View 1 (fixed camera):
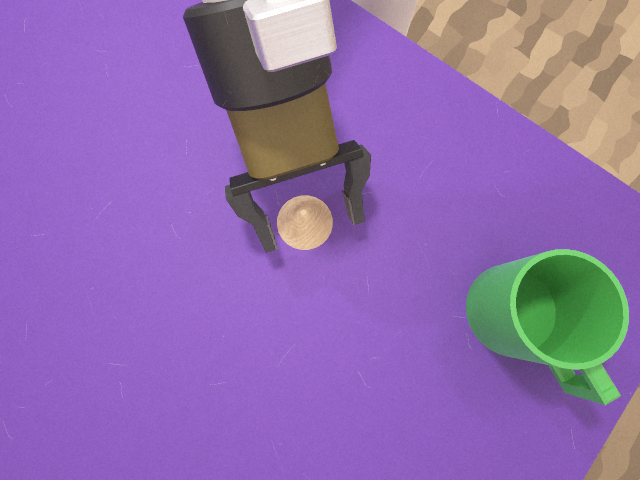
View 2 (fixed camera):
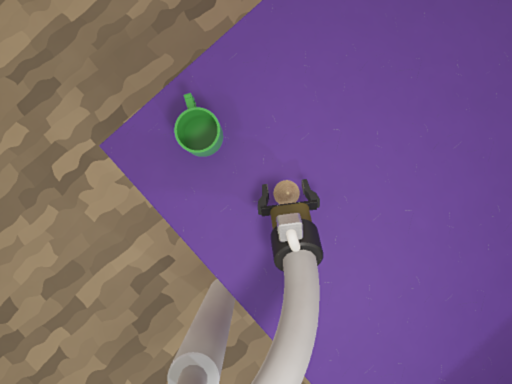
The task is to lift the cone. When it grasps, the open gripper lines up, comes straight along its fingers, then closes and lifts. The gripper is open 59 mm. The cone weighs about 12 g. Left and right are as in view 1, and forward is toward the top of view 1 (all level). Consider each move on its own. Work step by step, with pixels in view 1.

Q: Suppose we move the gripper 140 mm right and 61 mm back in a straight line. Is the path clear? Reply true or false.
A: Path of the gripper's tip: (313, 231) to (502, 312)
Height above the table: 24 mm to 24 mm
After 102 mm, a finger hits the mug at (491, 275).
Answer: false

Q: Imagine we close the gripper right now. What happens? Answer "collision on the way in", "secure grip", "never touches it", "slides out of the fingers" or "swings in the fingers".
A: Open fingertips: (276, 243) and (350, 219)
Their height above the table: 24 mm
Way in: clear.
The fingers overlap it by 18 mm from their tips.
They meet a corner or a slope.
That's too steep for friction to hold.
Answer: slides out of the fingers
